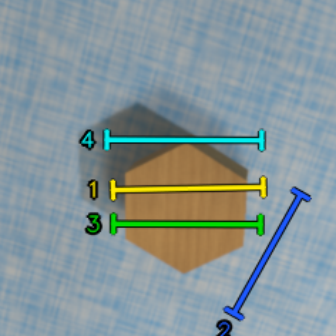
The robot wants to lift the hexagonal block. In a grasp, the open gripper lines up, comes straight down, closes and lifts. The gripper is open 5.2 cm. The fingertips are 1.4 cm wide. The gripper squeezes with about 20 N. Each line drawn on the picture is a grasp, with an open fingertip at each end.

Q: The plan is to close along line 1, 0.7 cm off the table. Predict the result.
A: It's held firmly, and lifts cleanly.
